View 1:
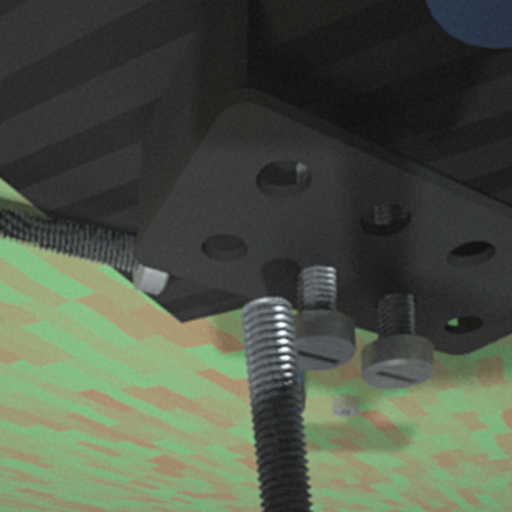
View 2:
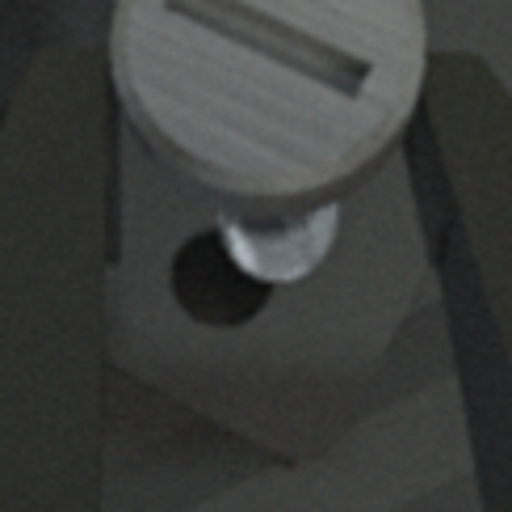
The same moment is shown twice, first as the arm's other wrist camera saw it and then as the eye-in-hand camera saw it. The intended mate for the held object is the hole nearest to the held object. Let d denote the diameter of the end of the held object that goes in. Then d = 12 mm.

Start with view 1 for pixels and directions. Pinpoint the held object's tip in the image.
(266, 308)

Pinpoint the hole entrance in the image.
(283, 180)

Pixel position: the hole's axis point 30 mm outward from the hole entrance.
(283, 299)

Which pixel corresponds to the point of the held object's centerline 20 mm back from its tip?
(274, 392)

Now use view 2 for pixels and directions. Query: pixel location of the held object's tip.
(277, 225)

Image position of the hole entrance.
(222, 275)

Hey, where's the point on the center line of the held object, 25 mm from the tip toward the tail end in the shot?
(274, 166)

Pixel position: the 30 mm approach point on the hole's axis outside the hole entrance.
(238, 224)

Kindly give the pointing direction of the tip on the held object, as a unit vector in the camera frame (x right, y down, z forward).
[0.10, 0.27, 0.96]

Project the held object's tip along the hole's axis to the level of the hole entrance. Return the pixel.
(254, 281)

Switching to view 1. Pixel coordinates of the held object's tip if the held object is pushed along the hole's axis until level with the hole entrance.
(266, 177)

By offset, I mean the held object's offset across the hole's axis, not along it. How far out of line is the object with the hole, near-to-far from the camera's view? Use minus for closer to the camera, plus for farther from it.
-0.9 mm

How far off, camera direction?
0.9 mm too close to the camera.

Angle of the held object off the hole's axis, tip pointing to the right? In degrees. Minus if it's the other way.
-6

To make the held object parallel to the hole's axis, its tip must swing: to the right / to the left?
right

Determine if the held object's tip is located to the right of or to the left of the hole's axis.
left
